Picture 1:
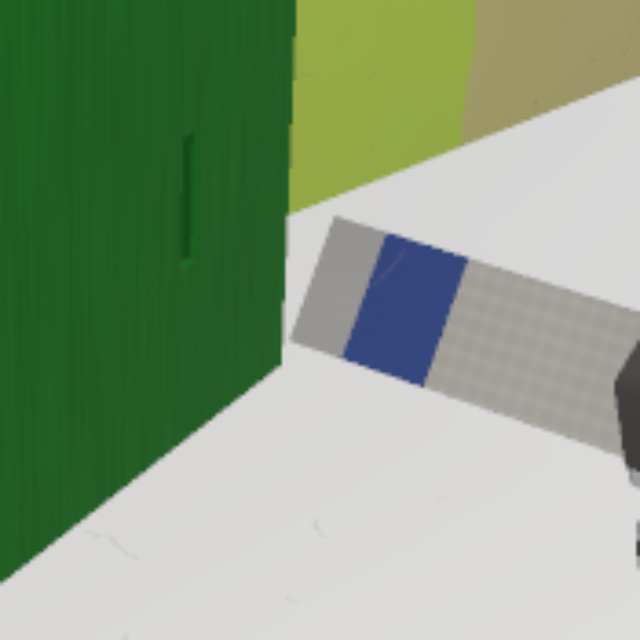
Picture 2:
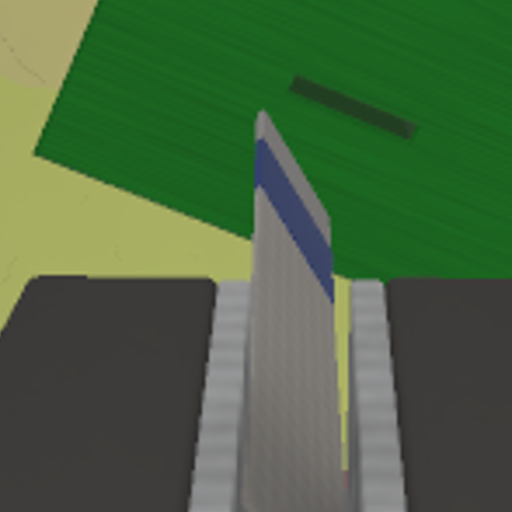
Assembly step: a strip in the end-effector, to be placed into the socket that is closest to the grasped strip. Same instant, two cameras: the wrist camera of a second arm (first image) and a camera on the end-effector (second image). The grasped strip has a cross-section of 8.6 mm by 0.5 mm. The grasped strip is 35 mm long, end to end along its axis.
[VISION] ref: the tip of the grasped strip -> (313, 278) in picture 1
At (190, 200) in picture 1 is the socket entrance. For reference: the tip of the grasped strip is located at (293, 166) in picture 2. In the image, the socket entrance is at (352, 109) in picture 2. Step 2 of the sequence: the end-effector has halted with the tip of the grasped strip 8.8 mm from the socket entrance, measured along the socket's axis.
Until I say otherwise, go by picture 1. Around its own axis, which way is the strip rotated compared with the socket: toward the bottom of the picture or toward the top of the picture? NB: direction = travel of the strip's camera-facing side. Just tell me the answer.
Up

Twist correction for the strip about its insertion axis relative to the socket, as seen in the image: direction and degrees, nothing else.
counterclockwise 37.6°

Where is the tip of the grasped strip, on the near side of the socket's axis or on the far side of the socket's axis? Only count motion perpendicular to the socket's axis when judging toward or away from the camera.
Far side

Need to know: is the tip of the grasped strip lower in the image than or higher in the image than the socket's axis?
Lower

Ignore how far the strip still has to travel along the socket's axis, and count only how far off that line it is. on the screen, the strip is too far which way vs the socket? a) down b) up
a

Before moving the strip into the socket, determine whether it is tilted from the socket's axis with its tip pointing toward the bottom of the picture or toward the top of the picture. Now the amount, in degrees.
Down, 1.8°
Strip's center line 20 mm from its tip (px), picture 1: (590, 370)
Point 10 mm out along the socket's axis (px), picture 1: (317, 246)
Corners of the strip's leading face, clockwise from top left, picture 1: (334, 215), (337, 217), (292, 341), (289, 340)
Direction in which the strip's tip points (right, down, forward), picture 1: [-0.85, -0.24, 0.47]
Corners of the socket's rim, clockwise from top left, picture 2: (295, 77), (416, 126), (408, 141), (288, 92)
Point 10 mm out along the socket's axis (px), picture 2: (357, 172)
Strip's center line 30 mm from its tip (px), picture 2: (298, 493)
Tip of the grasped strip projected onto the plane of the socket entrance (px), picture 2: (295, 111)
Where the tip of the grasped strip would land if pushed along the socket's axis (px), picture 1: (204, 238)
